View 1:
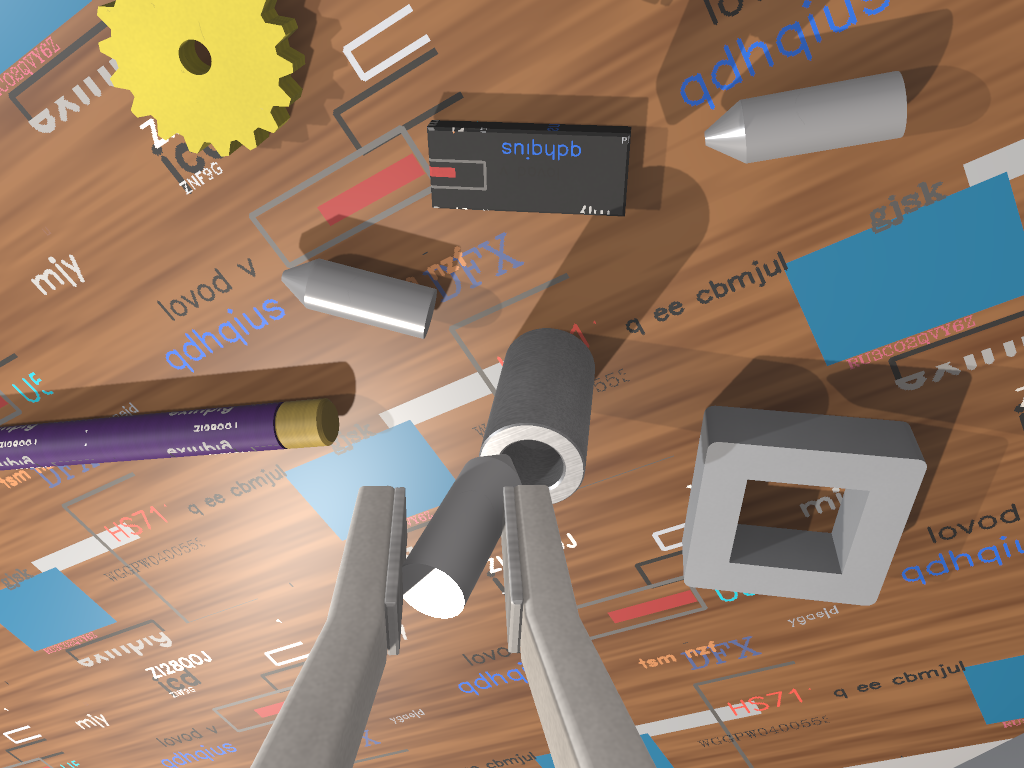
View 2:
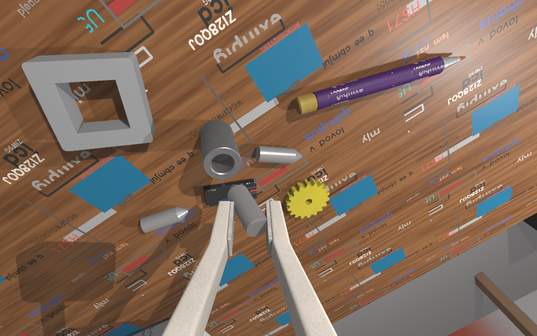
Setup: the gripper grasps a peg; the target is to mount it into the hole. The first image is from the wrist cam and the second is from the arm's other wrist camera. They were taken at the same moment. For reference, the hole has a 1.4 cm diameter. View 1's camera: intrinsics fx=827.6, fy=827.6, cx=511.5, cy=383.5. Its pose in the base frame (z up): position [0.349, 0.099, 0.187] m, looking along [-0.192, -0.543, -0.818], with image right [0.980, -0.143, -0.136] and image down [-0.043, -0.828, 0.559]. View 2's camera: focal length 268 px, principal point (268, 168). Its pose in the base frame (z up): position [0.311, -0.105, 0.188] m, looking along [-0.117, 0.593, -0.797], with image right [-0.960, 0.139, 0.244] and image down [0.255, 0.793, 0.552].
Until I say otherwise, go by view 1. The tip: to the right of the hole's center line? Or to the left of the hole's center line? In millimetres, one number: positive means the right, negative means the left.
-5.6
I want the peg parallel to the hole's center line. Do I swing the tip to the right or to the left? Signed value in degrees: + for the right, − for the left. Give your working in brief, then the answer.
Tip at (505, 459)
30 mm back along its center line: (445, 564)
If it were straight, that would be at (480, 571)
The difference has a component of 35.6 px to the left
At about 5.85 px/mm, that's 35.6 / 5.85 = 6.1 mm
Its back end leans asin(6.1 / 30) = 12° that way, so its tip points to the right
So: -12
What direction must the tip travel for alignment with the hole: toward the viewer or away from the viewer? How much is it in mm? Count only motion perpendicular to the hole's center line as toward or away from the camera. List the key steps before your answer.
View 1: tip at (505, 459), hole at (531, 467)
View 2: tip at (233, 186), hole at (222, 164)
Let g be the gap along the axis, d the offset away from view 1's camera, and s the offset to the right in view 1
s ≈ -5.6 mm
In view 1 it looks -0.6 mm out along the axis: 0.65 g + 0.76 d + 0.02 s = -0.6
In view 2 it looks 14.1 mm out along the axis: 0.55 g - 0.81 d - 0.18 s = 14.1
Solving: g = 10.1 mm, d = -9.3 mm
So: 9.3 mm away
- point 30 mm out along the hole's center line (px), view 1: (512, 570)
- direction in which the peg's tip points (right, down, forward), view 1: [0.34, -0.53, 0.78]
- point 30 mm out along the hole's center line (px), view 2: (228, 195)
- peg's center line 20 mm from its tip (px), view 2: (245, 207)
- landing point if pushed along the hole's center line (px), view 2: (230, 176)
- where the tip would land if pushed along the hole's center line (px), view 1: (512, 428)
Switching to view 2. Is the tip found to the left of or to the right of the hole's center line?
right
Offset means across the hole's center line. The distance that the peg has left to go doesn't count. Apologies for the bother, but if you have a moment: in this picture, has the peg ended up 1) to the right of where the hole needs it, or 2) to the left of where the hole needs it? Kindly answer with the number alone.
1
